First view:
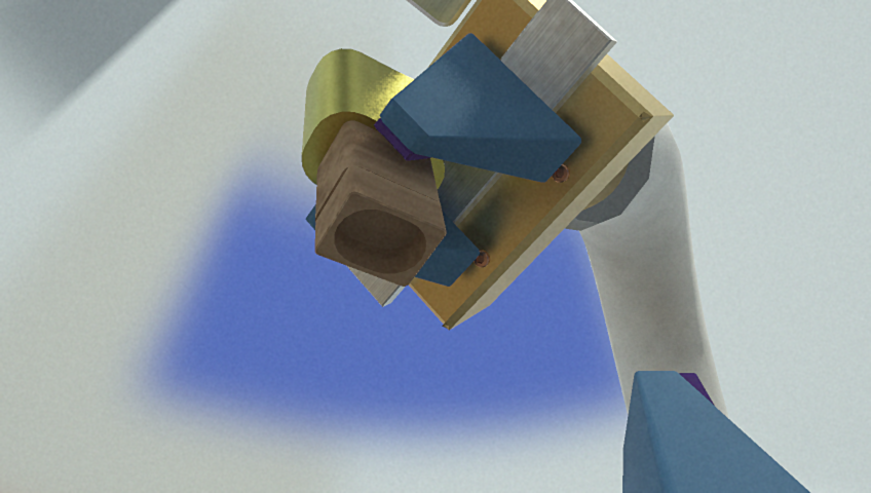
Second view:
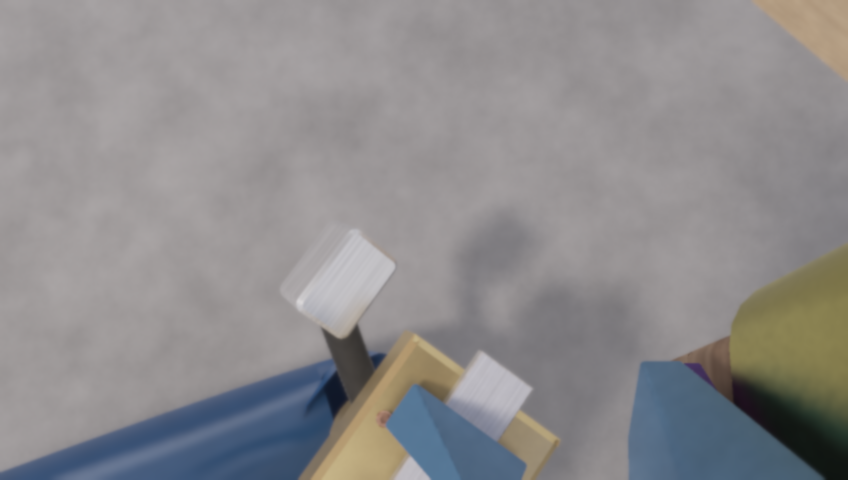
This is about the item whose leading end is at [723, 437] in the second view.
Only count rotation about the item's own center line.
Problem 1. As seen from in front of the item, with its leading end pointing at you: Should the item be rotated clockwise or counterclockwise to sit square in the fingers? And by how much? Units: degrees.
clockwise, 4°
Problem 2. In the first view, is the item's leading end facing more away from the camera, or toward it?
toward
